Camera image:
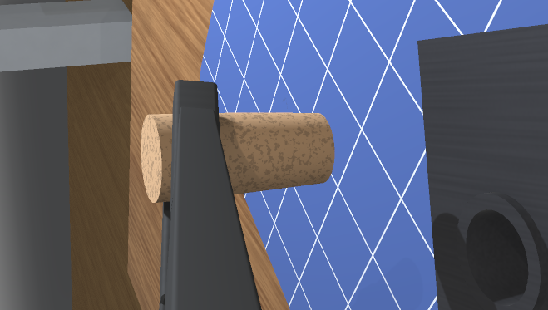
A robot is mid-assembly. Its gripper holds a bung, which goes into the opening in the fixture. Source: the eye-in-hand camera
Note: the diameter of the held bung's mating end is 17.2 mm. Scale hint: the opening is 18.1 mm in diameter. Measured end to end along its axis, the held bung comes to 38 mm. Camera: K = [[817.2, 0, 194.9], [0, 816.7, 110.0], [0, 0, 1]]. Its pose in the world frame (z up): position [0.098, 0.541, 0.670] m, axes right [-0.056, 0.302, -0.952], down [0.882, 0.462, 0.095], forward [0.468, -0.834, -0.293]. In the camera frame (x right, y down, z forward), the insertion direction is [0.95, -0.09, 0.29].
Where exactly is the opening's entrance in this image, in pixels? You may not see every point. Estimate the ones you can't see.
(495, 257)
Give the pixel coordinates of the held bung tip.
(318, 148)
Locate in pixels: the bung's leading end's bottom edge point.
(323, 183)
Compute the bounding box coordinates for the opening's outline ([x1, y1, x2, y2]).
[465, 209, 528, 305]
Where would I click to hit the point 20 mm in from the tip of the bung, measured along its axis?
(232, 153)
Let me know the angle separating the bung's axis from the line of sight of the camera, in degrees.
65.0°
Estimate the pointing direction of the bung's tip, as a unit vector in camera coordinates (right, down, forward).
[0.96, -0.04, 0.29]
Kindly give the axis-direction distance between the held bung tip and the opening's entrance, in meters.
0.0195 m
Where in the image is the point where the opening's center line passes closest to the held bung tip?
(404, 273)
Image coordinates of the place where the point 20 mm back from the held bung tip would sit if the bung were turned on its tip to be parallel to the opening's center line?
(233, 158)
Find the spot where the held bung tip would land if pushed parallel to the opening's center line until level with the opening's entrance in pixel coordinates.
(397, 138)
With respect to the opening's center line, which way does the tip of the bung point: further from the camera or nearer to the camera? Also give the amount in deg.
0.0°
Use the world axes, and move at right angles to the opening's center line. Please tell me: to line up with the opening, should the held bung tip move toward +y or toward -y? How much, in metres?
+y, 0.0379 m
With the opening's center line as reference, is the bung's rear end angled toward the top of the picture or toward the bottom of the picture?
up
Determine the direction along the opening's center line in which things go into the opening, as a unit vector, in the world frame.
[0.00, 0.00, -1.00]
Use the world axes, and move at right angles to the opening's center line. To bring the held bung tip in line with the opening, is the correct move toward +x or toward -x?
+x
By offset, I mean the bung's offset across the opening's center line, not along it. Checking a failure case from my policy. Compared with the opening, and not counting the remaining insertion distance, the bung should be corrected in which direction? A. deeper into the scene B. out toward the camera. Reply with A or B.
B
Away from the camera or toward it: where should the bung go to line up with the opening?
Toward it
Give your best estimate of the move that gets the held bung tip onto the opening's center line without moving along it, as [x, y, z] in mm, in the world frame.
[4.5, 37.9, 0.0]
